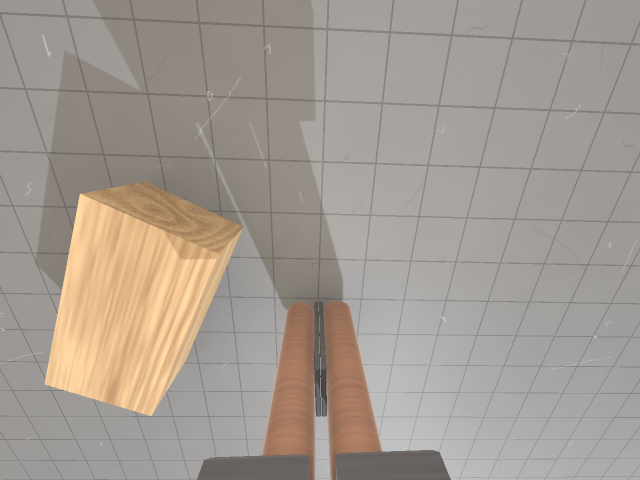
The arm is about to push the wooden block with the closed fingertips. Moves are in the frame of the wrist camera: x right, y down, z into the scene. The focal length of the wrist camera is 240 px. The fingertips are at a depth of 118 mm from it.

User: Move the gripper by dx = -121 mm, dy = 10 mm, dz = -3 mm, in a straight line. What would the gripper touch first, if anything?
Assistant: The wooden block
